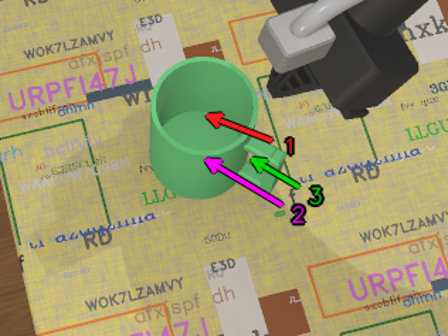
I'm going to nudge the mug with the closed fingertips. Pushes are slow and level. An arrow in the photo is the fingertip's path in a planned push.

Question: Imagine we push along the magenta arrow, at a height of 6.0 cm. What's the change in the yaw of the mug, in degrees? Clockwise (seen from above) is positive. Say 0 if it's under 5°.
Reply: 7
